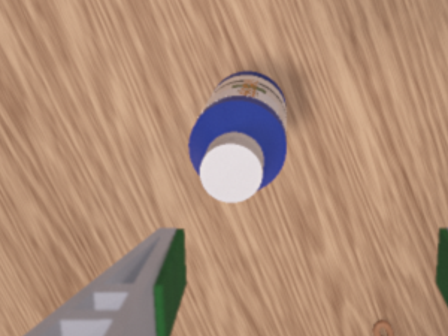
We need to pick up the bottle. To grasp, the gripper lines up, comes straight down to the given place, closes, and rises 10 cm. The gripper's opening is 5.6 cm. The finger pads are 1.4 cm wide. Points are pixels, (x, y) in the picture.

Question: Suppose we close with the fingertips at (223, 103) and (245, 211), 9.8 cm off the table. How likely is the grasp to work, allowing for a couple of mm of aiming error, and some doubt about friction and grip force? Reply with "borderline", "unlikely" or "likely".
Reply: likely
